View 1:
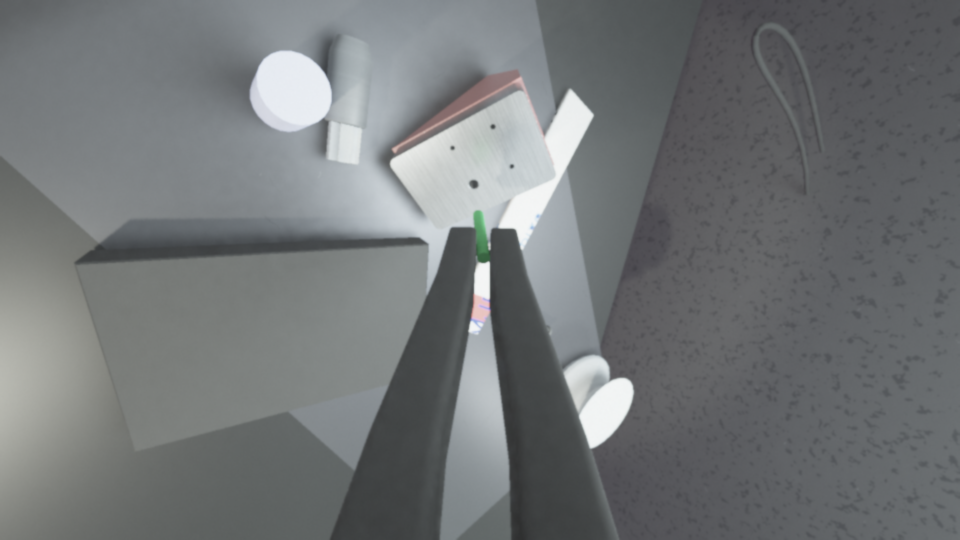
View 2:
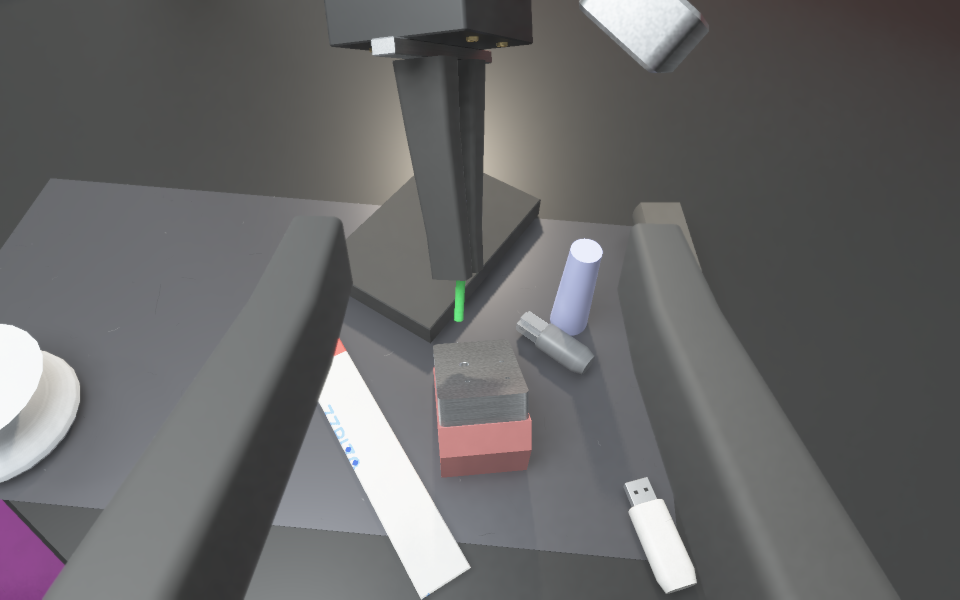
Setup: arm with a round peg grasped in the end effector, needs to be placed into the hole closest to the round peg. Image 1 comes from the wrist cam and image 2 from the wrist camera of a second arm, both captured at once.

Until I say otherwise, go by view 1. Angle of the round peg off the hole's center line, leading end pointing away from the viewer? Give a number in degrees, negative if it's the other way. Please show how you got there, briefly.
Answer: Leading end at (478, 214)
30 mm back along its center line: (483, 253)
If it were straight, that would be at (477, 262)
The difference has a component of 8.7 px toward the viewer
At about 2.29 px/mm, that's 8.7 / 2.29 = 3.8 mm
Its rear end leans asin(3.8 / 30) = 7° that way, so its leading end points away from the viewer
So: 7
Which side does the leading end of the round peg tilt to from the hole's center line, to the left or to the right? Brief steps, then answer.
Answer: Leading end at (478, 214)
30 mm back along its center line: (483, 253)
If it were straight, that would be at (477, 262)
The difference has a component of 5.2 px to the right
At about 2.96 px/mm, that's 5.2 / 2.96 = 1.8 mm
Its rear end leans asin(1.8 / 30) = 3° that way, so its leading end points to the left
So: Left
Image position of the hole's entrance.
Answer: (473, 184)
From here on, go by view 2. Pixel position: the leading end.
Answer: (458, 319)
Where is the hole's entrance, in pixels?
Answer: (463, 364)
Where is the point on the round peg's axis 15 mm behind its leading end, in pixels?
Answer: (460, 291)
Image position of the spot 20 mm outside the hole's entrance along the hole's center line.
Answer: (462, 327)
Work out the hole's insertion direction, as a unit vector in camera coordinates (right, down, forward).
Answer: [0.03, 0.94, 0.33]
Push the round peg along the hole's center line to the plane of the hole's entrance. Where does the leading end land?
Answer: (461, 366)
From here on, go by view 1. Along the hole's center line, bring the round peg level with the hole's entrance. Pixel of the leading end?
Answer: (478, 185)
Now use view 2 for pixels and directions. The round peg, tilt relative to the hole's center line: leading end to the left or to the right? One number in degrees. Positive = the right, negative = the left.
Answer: -5
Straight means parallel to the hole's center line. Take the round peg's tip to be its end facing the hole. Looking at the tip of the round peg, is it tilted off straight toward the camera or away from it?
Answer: Away
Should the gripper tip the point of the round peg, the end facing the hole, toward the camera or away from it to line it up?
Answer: Toward the camera
